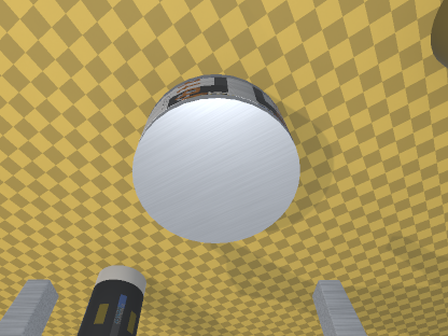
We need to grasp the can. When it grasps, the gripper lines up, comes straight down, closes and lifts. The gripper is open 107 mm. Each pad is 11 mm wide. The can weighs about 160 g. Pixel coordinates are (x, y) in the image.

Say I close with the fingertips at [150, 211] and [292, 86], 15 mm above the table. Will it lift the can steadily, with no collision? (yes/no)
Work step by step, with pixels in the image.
Way in: clear.
The fingers overlap it by 20 mm from their tips.
Width at the pads: 84 mm
Once gripped, the pads press on it head-on.
Weight: about 160 g
Center of mass: [215, 166], 5 mm horizontally from the middle of where it's gripped
The pads can hold that.
Answer: yes
